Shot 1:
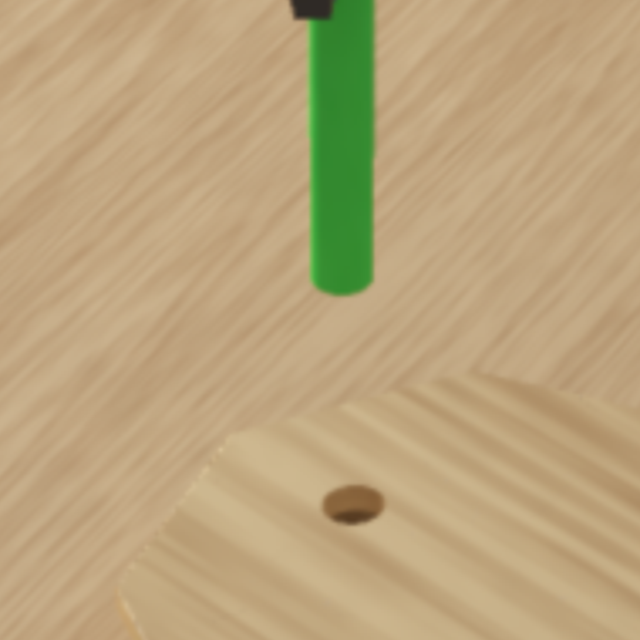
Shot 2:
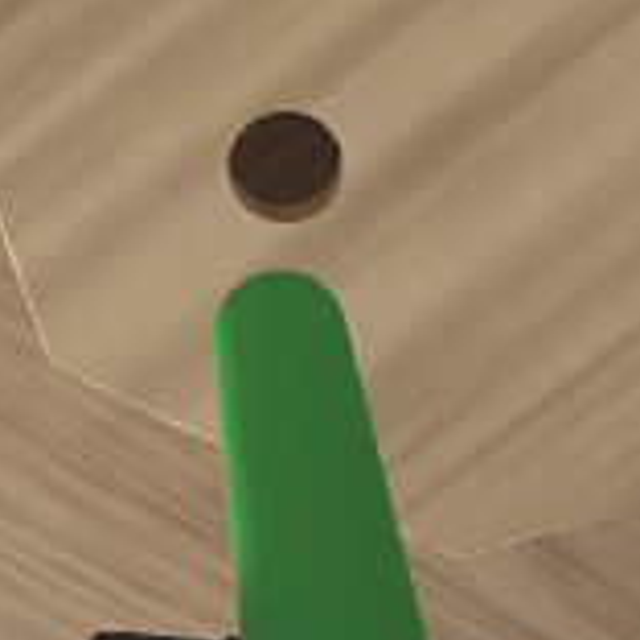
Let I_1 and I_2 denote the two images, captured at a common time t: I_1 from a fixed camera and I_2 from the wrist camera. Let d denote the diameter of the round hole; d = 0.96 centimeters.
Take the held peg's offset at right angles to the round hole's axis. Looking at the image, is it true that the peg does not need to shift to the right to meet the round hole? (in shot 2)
No
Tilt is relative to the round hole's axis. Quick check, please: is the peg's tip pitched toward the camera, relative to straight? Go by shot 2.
No
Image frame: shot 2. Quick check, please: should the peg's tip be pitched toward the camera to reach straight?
Yes
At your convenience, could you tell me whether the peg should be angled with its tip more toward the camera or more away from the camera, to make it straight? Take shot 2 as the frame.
Toward
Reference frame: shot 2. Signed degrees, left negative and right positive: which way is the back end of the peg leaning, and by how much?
+2°
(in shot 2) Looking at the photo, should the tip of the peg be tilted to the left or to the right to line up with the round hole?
To the right.
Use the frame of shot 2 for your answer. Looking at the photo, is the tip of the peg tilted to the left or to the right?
To the left.
